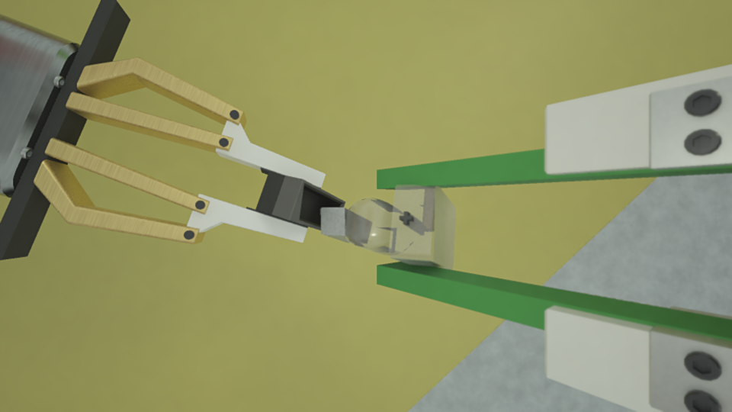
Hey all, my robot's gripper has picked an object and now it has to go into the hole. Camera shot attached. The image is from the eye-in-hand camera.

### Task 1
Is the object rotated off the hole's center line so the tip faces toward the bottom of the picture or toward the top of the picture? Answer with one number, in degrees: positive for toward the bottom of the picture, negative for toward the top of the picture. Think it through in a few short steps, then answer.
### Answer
Tip at [334, 226]
50 mm back along its center line: [430, 230]
If it were straight, that would be at [425, 253]
The difference has a component of 23.8 px toward the top of the picture
At about 2.25 px/mm, that's 23.8 / 2.25 = 10.6 mm
Its tail end leans asin(10.6 / 50) = 12° that way, so its tip points toward the bottom of the picture
Final answer: 12
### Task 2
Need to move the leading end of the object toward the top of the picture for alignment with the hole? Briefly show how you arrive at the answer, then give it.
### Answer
Tip at [334, 226], hole at [320, 209]
Gap along the axis ≈ 9.6 mm
Pushed straight in, it lands at [320, 222]
Its miss has a component of 12.5 px toward the bottom of the picture
Scale that way ≈ 1.89 px/mm
Offset = 12.5 / 1.89 = 6.6 mm
Final answer: Yes
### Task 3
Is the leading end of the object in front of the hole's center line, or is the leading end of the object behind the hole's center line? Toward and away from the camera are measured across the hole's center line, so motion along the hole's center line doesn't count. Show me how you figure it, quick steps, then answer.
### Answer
Tip at [334, 226], hole at [320, 209]
Gap along the axis ≈ 9.6 mm
Pushed straight in, it lands at [320, 222]
Its miss has a component of 3.2 px away from the viewer
Scale that way ≈ 1.13 px/mm
Offset = 3.2 / 1.13 = 2.8 mm
Final answer: Behind
